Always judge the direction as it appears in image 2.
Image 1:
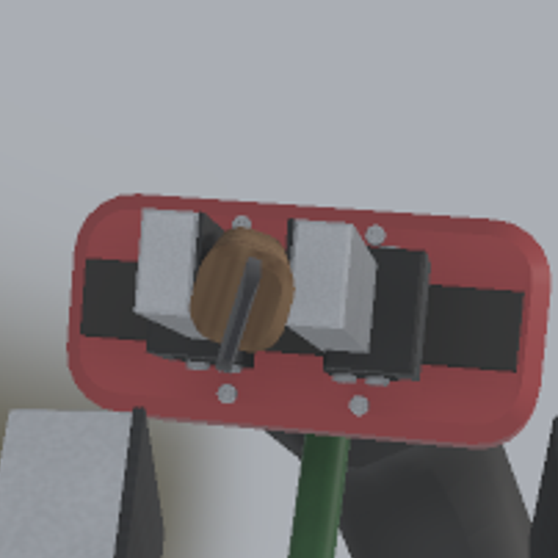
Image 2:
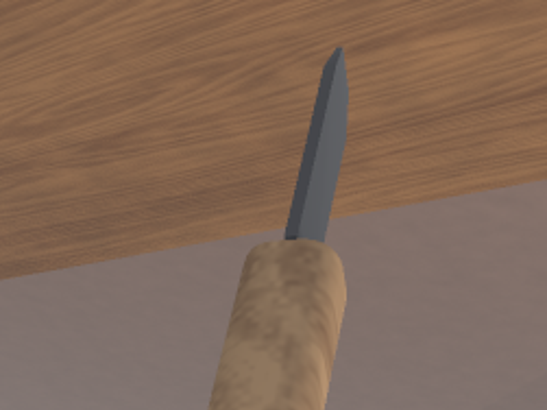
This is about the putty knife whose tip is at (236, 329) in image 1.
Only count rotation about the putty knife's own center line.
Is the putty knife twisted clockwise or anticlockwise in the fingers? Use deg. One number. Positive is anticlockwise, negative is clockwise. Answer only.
15

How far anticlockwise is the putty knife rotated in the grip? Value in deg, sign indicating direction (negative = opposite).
15
